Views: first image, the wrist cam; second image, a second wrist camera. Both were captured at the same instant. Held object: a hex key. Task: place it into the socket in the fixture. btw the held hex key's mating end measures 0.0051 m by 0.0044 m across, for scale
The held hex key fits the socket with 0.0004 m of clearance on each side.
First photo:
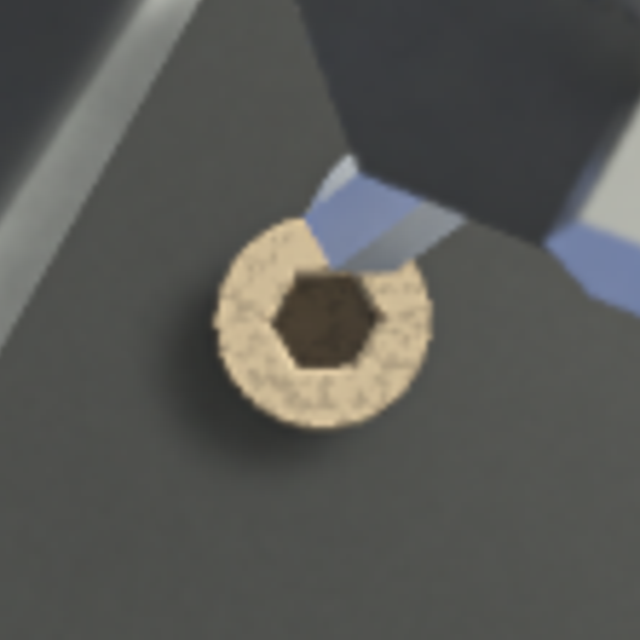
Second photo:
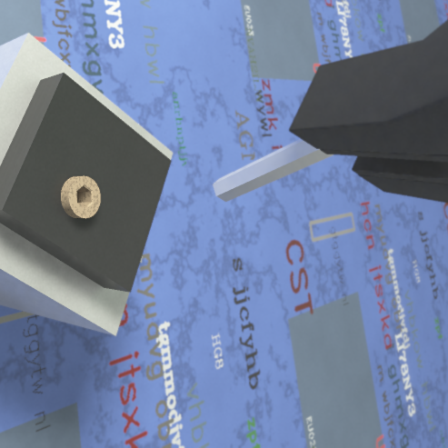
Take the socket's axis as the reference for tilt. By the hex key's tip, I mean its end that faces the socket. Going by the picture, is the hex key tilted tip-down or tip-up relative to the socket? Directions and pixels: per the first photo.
tip-down

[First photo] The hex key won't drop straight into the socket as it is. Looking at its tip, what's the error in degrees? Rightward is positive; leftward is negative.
-17°

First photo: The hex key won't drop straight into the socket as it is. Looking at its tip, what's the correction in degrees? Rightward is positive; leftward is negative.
+17°

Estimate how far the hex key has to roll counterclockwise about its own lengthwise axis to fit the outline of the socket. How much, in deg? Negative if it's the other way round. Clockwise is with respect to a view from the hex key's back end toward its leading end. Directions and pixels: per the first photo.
3

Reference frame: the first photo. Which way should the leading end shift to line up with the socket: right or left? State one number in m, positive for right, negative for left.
-0.0004
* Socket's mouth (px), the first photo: (324, 320)
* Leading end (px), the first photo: (359, 224)
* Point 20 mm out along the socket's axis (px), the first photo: (333, 286)
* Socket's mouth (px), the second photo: (85, 197)
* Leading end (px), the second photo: (221, 190)
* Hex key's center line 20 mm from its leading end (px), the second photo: (297, 155)
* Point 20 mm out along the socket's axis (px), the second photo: (137, 195)
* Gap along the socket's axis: 0.0445 m
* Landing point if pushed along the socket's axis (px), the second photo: (83, 195)
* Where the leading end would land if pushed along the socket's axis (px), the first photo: (332, 313)
